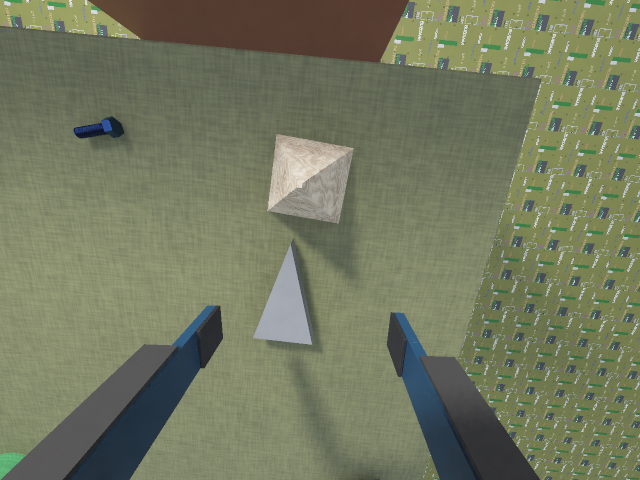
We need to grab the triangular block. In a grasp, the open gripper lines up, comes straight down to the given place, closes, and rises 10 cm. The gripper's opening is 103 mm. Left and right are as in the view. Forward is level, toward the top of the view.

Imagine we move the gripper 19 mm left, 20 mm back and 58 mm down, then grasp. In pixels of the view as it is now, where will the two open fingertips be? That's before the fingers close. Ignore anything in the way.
(230, 302) and (348, 306)

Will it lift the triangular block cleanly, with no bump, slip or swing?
Yes.
